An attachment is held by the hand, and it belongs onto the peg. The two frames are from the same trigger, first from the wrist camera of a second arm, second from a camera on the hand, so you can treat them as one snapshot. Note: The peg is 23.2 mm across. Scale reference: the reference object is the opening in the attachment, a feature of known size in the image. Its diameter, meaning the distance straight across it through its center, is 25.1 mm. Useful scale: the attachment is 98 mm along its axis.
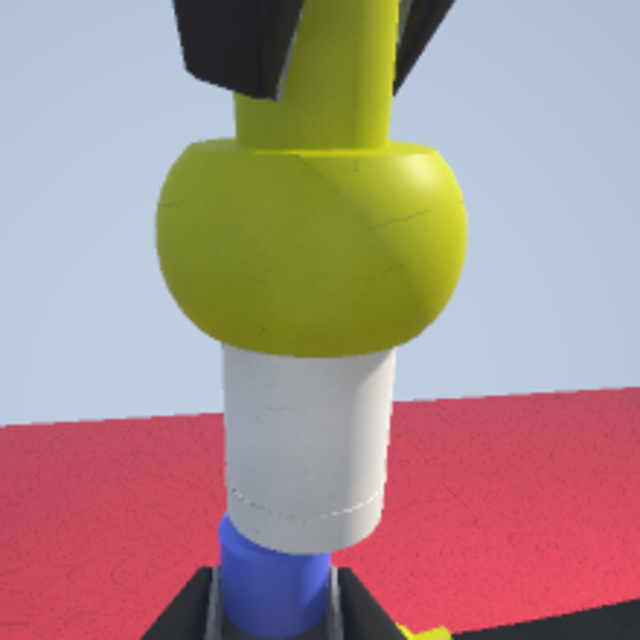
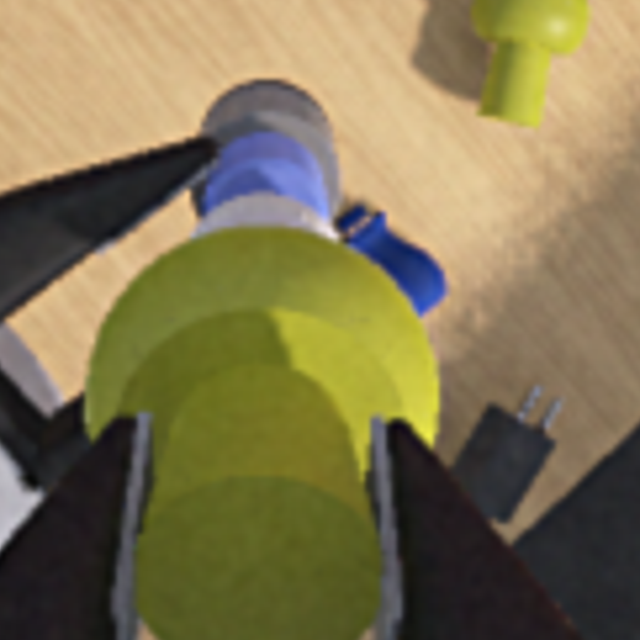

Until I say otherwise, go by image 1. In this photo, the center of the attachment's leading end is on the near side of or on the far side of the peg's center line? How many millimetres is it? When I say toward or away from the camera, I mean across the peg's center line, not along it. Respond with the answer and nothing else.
Near side, 4 mm
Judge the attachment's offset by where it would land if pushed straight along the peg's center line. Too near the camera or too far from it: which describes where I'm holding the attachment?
Too near the camera.
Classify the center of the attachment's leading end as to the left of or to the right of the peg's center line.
Right
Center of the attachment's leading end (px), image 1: [304, 505]
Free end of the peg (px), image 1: [275, 522]
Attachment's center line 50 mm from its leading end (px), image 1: [310, 245]
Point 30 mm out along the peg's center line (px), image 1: [275, 389]
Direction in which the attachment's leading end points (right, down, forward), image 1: [0.01, 0.89, 0.46]
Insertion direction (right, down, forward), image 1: [0.01, 0.89, 0.46]
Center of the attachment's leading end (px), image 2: [263, 272]
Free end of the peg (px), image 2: [265, 221]
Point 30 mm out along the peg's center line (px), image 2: [264, 276]
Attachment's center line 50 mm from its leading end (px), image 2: [261, 391]
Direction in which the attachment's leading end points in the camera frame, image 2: [0.03, -0.21, 0.98]
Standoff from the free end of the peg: 8 mm
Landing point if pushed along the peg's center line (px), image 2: [263, 258]
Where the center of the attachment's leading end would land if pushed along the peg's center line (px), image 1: [303, 536]
